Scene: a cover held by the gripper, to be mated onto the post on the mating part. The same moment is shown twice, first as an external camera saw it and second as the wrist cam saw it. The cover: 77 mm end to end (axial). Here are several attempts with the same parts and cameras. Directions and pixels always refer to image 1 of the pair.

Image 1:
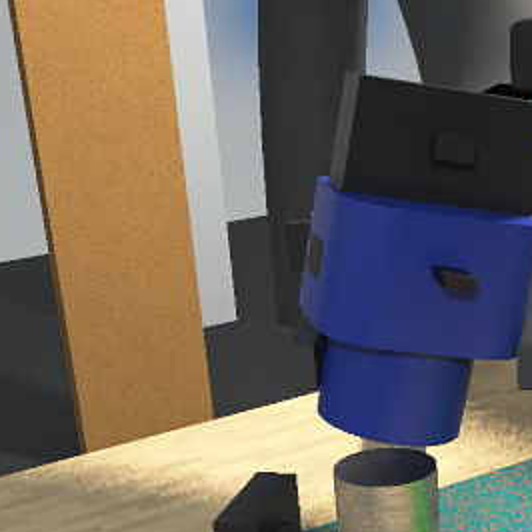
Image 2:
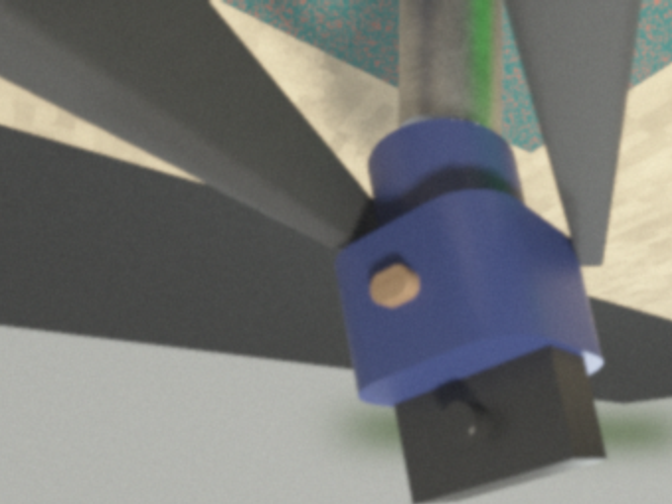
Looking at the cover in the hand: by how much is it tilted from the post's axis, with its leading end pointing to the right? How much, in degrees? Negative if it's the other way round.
-13
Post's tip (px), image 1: (384, 466)

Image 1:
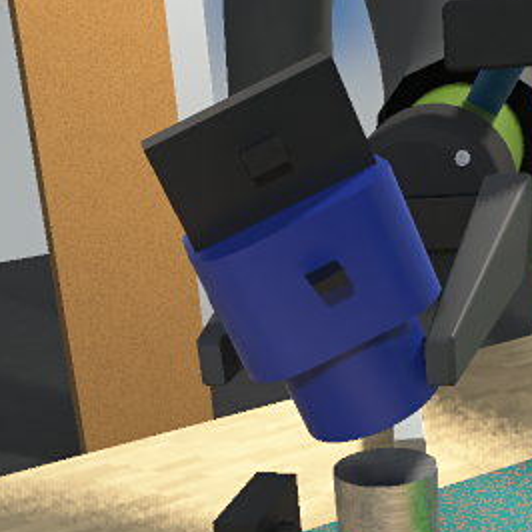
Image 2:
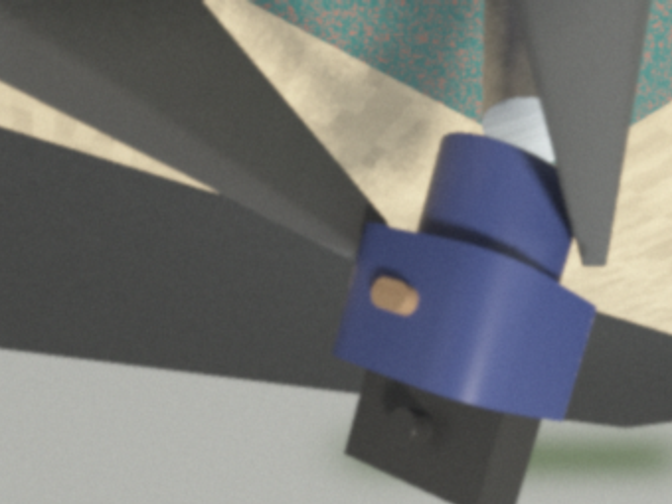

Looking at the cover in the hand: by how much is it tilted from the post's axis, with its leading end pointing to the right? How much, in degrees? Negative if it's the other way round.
+19
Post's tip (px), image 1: (384, 466)

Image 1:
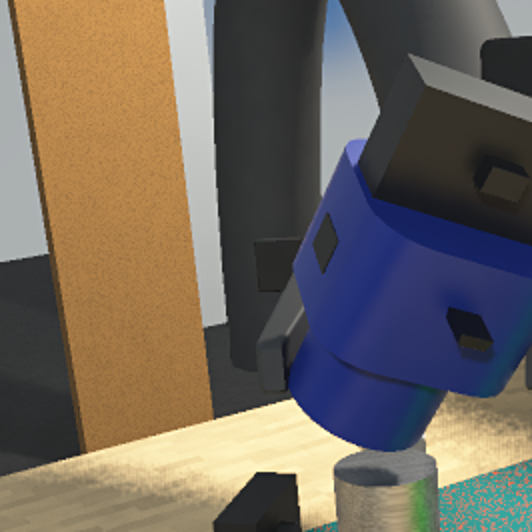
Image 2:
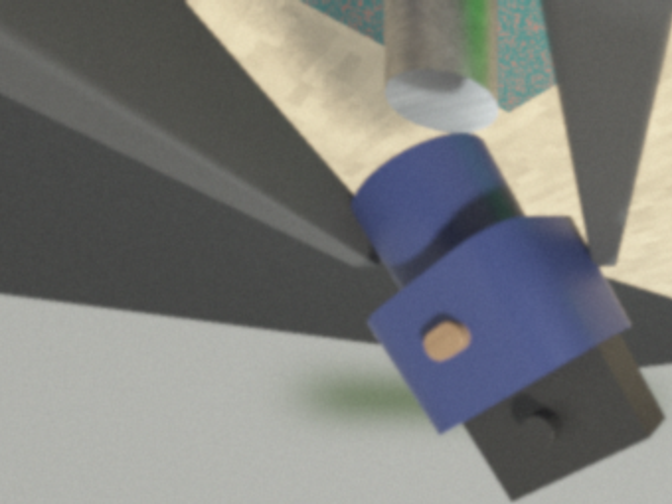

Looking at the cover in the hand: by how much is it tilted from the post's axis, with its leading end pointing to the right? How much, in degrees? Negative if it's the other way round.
-27
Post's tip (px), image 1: (384, 466)
